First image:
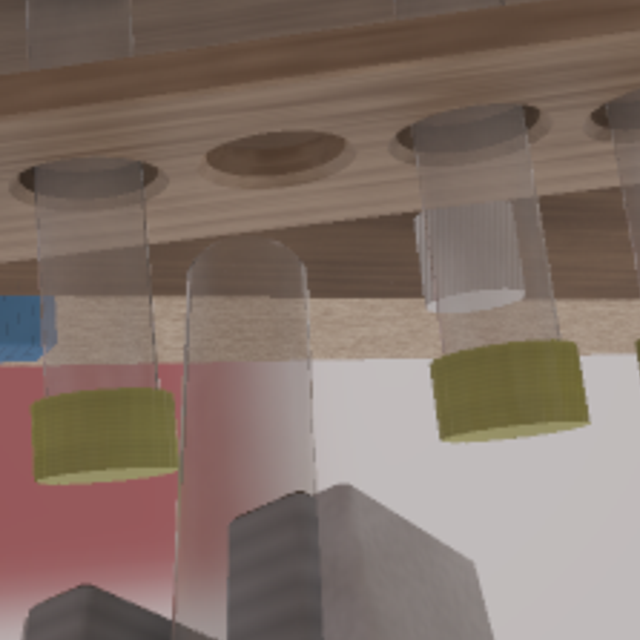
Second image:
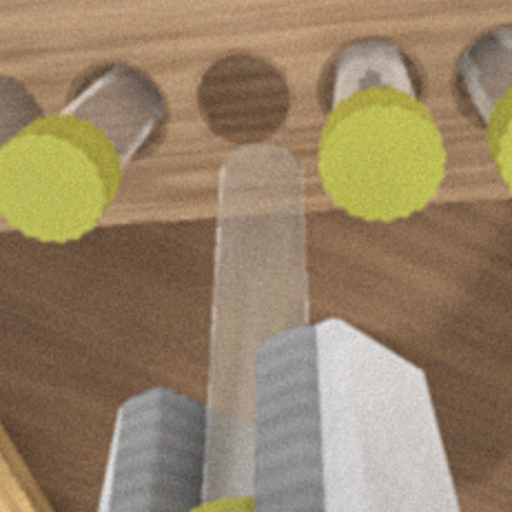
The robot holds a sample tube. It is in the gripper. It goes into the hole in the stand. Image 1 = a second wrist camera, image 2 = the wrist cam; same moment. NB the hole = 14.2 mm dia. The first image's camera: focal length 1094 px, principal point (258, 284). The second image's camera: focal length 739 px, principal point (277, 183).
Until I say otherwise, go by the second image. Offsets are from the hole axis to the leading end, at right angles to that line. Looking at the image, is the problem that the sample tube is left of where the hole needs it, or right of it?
It's right of it.
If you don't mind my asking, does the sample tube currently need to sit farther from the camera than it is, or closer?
closer
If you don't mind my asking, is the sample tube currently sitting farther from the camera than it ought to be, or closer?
farther
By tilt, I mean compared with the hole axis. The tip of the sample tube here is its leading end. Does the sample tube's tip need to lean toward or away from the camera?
It needs to lean away from the camera.
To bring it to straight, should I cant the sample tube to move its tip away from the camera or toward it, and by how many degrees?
Tip away from the camera, 24°
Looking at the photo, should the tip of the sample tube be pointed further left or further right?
It should be pointed further right.
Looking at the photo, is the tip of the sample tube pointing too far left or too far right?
It's pointing too far left.
